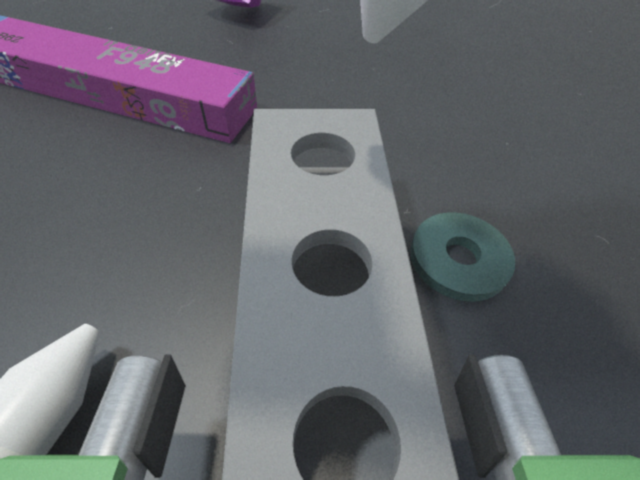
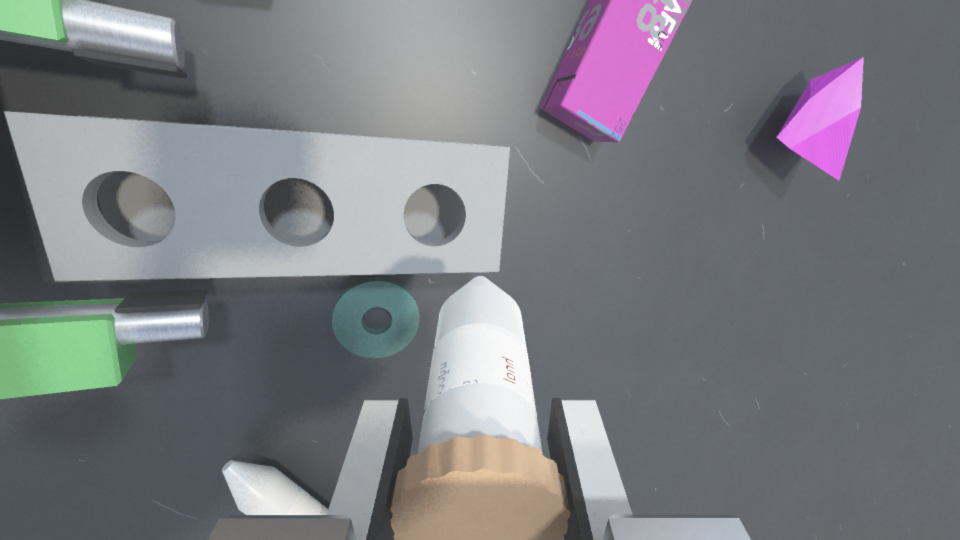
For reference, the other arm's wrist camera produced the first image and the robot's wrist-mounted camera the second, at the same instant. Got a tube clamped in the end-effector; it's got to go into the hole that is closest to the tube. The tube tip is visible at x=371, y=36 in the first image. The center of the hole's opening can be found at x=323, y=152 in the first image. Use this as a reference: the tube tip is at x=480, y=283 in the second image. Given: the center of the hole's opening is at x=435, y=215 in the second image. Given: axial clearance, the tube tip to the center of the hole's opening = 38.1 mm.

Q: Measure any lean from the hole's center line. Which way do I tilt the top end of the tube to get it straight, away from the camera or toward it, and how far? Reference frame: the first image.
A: Away from the camera, 13 degrees
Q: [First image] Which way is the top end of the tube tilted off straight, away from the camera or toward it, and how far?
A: Toward the camera, 13 degrees
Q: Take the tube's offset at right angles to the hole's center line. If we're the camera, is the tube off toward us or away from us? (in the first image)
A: away from us
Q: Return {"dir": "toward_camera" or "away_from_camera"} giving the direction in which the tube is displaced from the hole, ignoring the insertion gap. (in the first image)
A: {"dir": "away_from_camera"}
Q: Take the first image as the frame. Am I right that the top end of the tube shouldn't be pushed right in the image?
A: Yes
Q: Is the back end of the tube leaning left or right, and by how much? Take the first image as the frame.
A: Right, 13°
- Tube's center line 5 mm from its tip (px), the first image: x=377, y=21
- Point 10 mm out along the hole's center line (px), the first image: x=324, y=130
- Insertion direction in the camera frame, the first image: [-0.03, 0.61, 0.80]
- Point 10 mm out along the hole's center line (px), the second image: x=440, y=221
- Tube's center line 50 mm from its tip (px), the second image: x=480, y=411
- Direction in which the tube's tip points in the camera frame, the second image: [0.00, -0.50, 0.87]
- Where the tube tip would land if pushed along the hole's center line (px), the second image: x=454, y=250
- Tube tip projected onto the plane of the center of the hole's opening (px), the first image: x=357, y=138
